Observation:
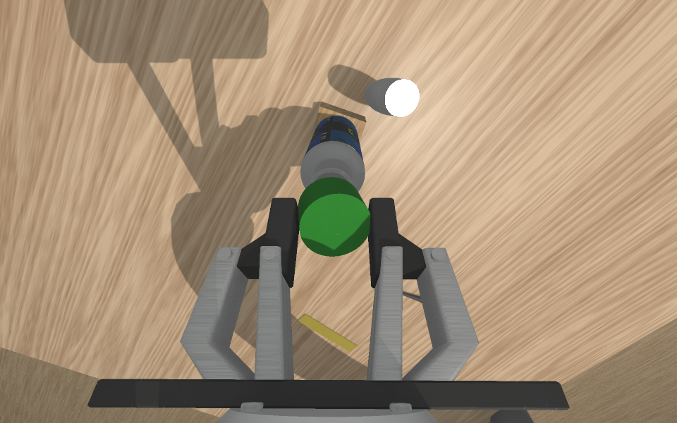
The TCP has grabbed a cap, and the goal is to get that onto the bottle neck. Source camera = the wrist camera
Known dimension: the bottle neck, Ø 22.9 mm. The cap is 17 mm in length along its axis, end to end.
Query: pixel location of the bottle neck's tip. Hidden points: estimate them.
(331, 190)
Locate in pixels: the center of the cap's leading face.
(330, 206)
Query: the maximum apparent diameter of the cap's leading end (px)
63 px
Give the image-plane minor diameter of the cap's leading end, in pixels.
56 px
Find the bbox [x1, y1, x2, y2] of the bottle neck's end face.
[309, 169, 353, 209]
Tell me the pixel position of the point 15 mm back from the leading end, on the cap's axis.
(335, 224)
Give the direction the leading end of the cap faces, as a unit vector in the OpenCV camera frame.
[-0.17, -0.47, 0.87]
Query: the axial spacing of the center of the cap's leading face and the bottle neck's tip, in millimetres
16.8 mm
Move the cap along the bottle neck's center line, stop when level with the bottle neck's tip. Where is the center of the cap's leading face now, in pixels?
(331, 190)
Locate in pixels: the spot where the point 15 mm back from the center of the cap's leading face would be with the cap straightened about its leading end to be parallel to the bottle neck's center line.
(328, 225)
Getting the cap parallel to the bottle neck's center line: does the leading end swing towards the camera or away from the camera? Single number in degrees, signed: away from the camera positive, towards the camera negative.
-3
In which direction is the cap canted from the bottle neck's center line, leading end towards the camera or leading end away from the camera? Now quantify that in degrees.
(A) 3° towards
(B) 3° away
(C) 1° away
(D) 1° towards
B
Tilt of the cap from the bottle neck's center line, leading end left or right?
left
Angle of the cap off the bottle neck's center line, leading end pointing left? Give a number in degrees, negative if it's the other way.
10
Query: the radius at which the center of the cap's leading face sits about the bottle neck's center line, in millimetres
0.1 mm
